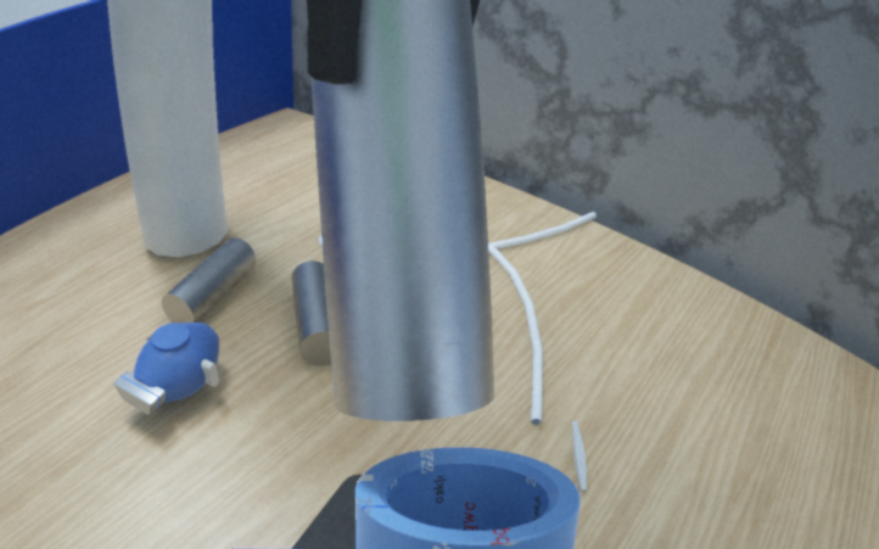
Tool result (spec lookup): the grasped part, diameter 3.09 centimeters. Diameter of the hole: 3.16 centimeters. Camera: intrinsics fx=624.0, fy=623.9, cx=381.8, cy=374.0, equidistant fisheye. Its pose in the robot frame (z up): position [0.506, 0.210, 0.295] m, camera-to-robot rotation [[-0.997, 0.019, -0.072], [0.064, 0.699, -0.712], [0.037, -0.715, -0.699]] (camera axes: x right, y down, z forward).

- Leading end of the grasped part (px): (414, 398)
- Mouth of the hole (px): (468, 487)
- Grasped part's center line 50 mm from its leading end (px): (398, 136)
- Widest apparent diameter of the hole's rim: 163 px
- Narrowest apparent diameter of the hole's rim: 69 px
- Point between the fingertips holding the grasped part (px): (393, 97)
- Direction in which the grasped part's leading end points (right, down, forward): [0.07, 0.98, 0.21]
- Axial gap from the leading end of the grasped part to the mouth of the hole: 16 mm
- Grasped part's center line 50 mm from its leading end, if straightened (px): (416, 134)
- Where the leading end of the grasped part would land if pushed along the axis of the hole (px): (413, 472)

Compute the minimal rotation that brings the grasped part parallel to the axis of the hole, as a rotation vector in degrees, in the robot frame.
[-3, -3, -2]

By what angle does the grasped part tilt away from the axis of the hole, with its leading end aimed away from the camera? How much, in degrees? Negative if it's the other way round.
-2

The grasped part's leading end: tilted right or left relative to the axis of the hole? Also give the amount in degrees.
Right, 4 deg

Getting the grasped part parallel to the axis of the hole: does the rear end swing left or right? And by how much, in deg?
Right, 4 deg

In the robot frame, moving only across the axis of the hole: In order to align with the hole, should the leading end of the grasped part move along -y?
No

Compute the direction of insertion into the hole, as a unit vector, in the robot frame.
[0.00, 0.50, -0.87]

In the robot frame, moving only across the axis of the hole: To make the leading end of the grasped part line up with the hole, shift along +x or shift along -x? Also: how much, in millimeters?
-x, 10 mm

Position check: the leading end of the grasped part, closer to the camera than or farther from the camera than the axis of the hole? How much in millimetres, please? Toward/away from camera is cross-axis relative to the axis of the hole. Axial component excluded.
Farther, 6 mm

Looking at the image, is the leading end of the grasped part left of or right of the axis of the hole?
Left

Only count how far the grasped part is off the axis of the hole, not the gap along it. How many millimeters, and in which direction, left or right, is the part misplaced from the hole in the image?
11 mm, left
